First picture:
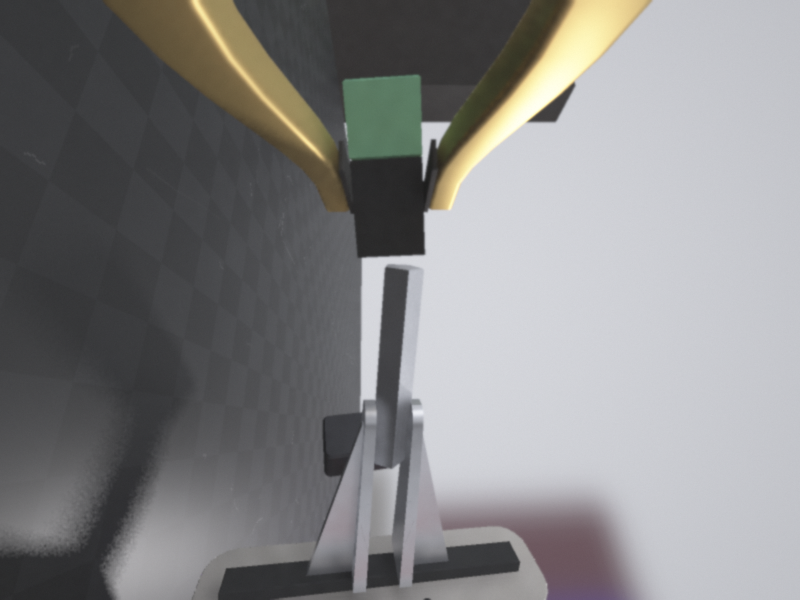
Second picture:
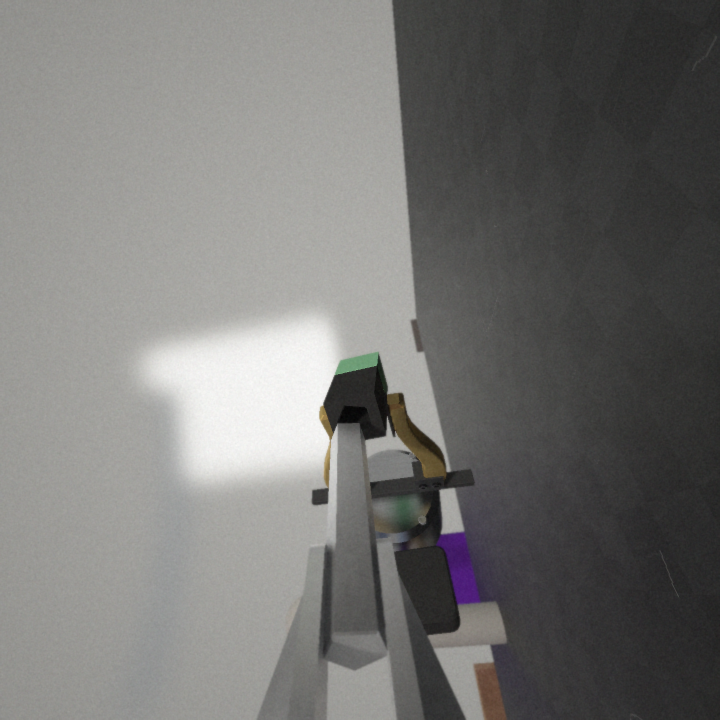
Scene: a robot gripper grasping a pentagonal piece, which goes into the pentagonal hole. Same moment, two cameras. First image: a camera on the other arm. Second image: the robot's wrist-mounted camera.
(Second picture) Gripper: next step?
Swing the pentagonal piece's rear end 8° to the left, pivoting on its leading end. Shift the pentagonal piece 1.4 mm to the right and 4.4 mm toward the viewer. Then guide it straight in.
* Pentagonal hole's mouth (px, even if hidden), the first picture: (392, 251)
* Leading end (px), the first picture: (402, 266)
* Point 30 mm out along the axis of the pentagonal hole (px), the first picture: (397, 334)
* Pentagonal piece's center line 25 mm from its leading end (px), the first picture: (397, 338)
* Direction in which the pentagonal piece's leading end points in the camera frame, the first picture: [0.08, -0.97, -0.23]
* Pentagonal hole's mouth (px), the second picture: (354, 420)
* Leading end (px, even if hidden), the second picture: (348, 435)
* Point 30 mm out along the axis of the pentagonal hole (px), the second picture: (345, 469)
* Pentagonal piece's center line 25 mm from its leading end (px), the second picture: (349, 480)
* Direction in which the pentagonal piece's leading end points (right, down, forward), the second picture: [-0.06, -0.39, 0.92]
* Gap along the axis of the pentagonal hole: 4.7 mm
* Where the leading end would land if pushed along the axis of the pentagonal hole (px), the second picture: (349, 428)
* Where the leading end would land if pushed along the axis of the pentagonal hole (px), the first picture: (402, 252)

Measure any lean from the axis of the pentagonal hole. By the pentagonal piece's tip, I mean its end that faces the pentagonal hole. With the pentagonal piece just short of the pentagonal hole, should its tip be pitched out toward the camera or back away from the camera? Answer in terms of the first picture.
Out toward the camera

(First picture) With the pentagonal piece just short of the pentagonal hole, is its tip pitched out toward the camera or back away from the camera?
Back away from the camera

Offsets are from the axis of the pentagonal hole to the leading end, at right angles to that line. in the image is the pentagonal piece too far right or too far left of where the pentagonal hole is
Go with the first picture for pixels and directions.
too far right
